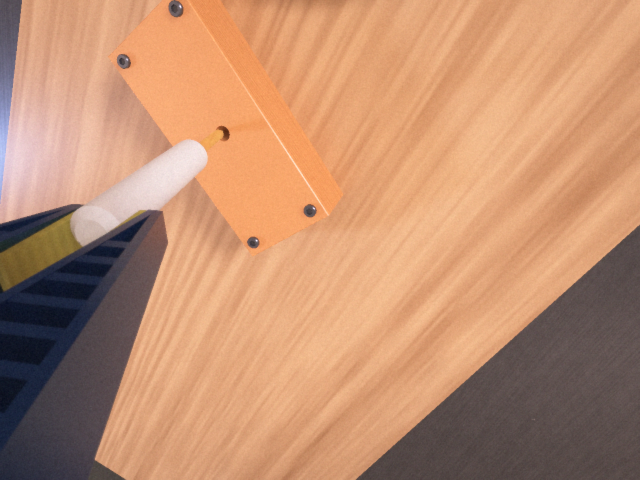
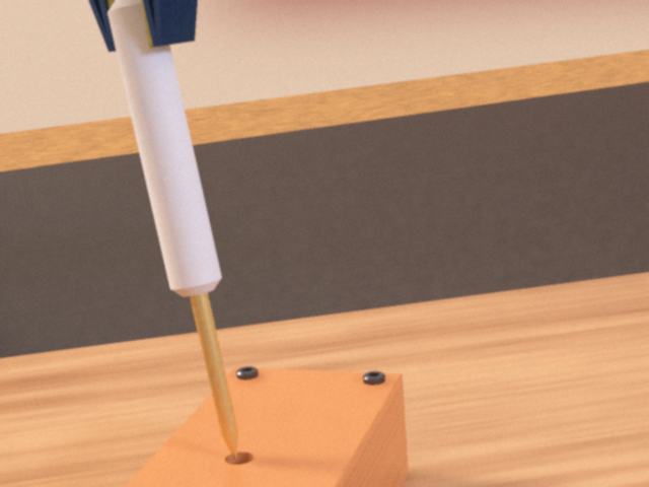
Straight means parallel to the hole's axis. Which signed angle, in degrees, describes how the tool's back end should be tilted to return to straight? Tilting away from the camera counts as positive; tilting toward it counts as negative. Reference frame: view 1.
+11°
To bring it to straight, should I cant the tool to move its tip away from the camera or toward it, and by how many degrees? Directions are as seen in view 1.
Tip toward the camera, 11°
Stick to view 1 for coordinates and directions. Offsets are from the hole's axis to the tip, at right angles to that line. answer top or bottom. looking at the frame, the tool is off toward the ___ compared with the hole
top
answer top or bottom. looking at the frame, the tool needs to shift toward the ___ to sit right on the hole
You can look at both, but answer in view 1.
bottom
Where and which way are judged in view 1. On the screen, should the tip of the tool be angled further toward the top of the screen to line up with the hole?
No
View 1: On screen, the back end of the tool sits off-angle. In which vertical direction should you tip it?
Up
